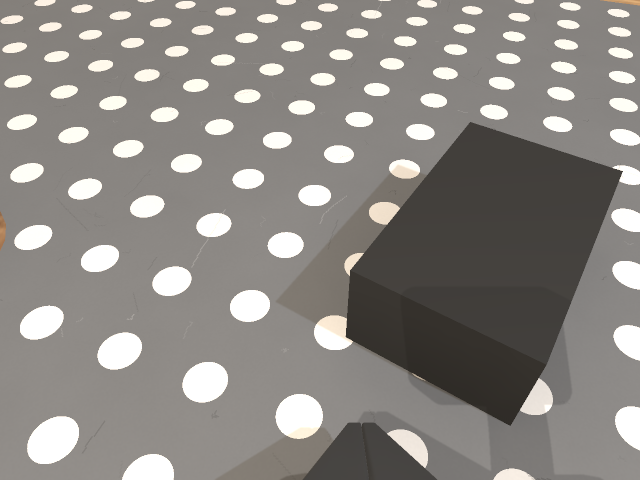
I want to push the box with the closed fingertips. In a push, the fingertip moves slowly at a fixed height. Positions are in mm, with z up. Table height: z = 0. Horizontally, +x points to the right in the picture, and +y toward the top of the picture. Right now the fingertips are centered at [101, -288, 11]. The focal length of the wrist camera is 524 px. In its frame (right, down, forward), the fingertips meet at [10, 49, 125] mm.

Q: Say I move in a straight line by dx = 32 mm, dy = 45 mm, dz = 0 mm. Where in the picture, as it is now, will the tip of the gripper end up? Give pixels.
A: [458, 298]

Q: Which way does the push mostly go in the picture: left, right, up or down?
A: up

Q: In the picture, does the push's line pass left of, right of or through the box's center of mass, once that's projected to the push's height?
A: Through it

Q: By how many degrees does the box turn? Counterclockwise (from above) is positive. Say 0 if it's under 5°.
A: 0
